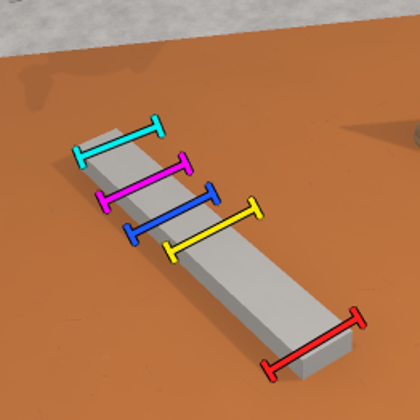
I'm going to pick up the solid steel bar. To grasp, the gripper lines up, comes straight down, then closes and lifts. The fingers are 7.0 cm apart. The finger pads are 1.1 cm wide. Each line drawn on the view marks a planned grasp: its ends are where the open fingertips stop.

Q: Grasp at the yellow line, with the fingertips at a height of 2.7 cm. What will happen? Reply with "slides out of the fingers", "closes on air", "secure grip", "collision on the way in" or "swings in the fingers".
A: closes on air
